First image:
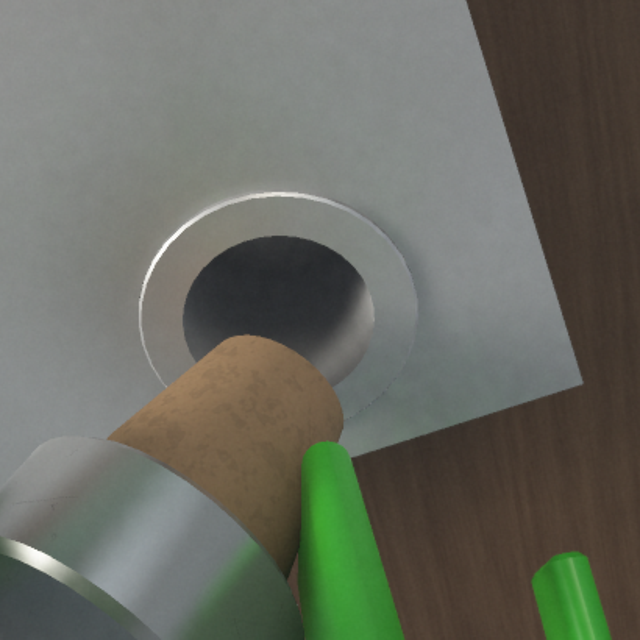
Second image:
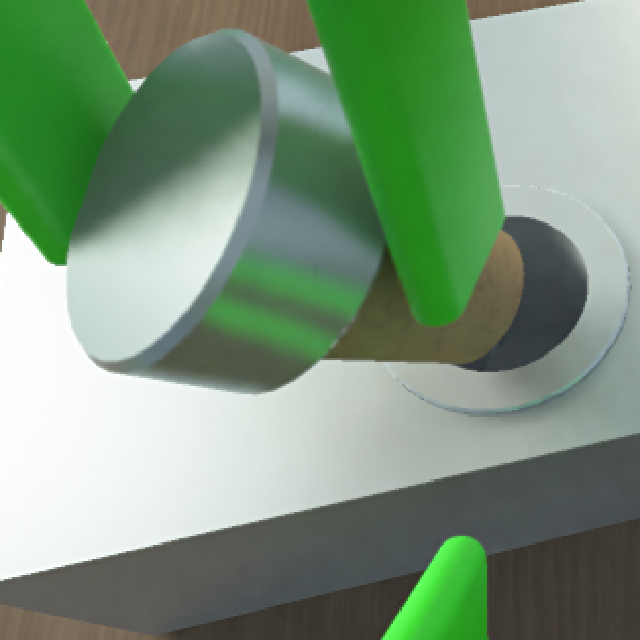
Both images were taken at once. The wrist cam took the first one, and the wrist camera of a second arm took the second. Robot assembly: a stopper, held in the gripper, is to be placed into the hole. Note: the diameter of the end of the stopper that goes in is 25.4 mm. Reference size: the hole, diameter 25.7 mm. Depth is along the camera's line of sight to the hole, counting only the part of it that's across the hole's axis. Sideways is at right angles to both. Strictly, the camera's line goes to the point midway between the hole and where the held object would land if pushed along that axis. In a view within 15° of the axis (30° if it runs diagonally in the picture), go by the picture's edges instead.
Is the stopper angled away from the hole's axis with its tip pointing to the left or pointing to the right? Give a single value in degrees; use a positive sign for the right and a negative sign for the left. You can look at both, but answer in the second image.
32
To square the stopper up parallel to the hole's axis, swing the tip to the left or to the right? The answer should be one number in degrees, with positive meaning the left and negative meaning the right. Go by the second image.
32
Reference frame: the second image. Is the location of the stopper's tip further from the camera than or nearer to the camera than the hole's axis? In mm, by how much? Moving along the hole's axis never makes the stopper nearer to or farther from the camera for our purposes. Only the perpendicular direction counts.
nearer, 4 mm
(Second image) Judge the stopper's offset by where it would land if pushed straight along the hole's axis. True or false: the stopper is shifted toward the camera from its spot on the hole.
True
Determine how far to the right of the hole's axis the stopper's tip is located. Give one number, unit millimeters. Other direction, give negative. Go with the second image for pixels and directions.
-4
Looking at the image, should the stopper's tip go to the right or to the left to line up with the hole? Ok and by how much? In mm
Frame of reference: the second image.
right, 4 mm
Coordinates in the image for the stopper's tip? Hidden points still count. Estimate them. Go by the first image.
(275, 394)
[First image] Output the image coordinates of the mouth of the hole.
(278, 322)
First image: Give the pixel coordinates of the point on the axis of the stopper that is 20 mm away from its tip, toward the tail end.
(189, 515)
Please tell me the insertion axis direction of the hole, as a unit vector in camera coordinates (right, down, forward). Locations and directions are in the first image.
[-0.01, -0.37, 0.93]
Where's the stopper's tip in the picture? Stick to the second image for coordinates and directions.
(470, 293)
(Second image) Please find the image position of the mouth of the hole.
(499, 290)
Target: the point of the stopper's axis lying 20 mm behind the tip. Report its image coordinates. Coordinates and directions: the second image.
(338, 250)
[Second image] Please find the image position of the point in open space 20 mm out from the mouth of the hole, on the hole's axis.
(462, 216)
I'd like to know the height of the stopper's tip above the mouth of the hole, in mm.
9 mm
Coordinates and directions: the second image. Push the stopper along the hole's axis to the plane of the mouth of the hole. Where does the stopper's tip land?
(487, 322)
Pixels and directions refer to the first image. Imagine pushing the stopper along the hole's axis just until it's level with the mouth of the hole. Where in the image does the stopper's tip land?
(274, 356)
